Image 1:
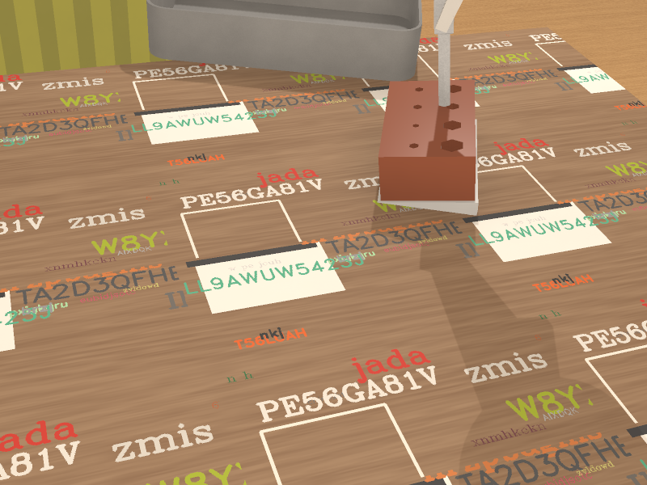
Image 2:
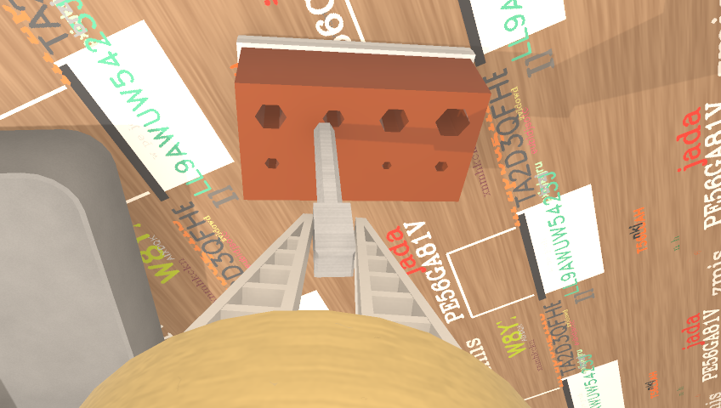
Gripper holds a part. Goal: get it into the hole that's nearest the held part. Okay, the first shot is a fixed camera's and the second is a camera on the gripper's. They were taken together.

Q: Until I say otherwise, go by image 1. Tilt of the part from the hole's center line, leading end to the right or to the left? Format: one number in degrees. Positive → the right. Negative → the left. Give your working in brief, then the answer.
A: Leading end at [444, 103]
50 mm back along its center line: [444, 34]
If it were straight, that would be at [444, 34]
The difference has a component of 0.0 px to the right
At about 1.57 px/mm, that's 0.0 / 1.57 = 0.0 mm
Its rear end leans asin(0.0 / 50) = 0° that way
=> 0
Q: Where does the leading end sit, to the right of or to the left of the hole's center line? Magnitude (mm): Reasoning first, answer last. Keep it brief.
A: Leading end at [444, 103], hole at [452, 106]
Gap along the axis ≈ 0.1 mm
Pushed straight in, it lands at [444, 103]
Its miss has a component of 8.5 px to the left
Scale that way ≈ 1.5 px/mm
Offset = 8.5 / 1.5 = 5.7 mm
=> left, 5.7 mm
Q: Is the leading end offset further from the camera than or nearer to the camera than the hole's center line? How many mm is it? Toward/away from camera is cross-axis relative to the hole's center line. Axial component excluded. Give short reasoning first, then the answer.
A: Image 1: leading end at [444, 103], hole at [452, 106]
Image 2: leading end at [324, 130], hole at [333, 118]
Let g be the gap along the axis, d the offset away from image 1's camera, and s the offset to the right in image 1
s ≈ -5.7 mm
In image 1 it looks 1.9 mm out along the axis: 0.88 g + 0.47 d = 1.9
In image 2 it looks -4.6 mm across the axis (right is positive): -0.99 d + 0.14 s = -4.6
Solving: g = 0.1 mm, d = 3.8 mm
=> further, 3.8 mm
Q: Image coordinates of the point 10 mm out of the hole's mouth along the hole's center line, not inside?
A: [452, 93]
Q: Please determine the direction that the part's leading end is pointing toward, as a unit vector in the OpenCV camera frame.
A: [0.09, 0.81, 0.58]
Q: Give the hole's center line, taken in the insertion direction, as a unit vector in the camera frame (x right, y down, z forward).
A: [0.09, 0.81, 0.58]
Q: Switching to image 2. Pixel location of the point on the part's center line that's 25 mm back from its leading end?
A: [326, 166]
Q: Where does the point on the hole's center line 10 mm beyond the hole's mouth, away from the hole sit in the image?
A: [335, 132]
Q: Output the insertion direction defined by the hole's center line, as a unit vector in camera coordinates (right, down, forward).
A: [-0.10, -0.66, 0.74]
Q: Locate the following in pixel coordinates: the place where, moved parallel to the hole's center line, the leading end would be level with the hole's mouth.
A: [324, 130]
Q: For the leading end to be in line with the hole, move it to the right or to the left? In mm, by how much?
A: right, 4.5 mm
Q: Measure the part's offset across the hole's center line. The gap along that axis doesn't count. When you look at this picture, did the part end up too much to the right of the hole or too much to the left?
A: left
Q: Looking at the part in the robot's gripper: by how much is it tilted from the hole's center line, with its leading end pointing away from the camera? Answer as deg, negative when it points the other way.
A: 0
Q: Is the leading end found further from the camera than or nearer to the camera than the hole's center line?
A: further
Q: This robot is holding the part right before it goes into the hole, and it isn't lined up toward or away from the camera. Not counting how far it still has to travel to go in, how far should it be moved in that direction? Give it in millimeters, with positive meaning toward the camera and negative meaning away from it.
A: +5.2 mm
